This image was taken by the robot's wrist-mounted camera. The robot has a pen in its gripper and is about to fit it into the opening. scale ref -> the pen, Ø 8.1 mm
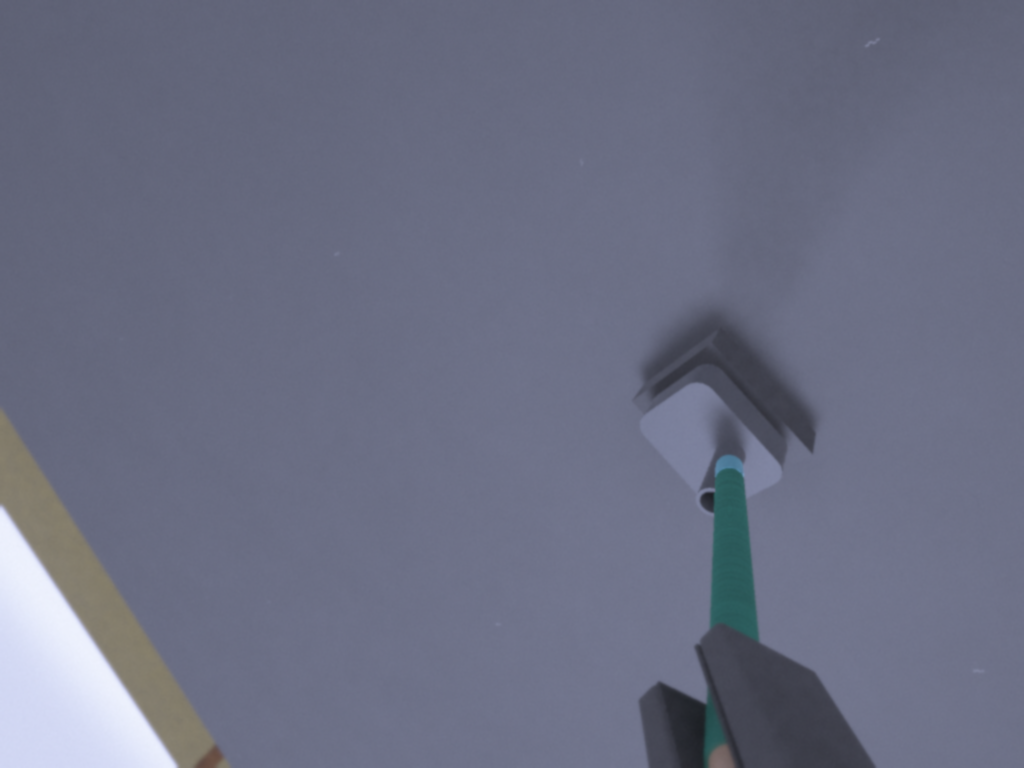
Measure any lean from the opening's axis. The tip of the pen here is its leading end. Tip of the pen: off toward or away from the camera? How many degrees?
Away, 16°

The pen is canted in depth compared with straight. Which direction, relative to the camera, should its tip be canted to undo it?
Toward the camera

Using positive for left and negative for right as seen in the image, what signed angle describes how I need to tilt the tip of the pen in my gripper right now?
-6°

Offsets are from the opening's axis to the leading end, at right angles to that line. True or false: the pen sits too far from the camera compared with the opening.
False

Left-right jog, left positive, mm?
1.0 mm

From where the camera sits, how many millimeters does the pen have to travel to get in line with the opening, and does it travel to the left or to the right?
1.0 mm, to the left

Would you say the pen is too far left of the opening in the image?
No
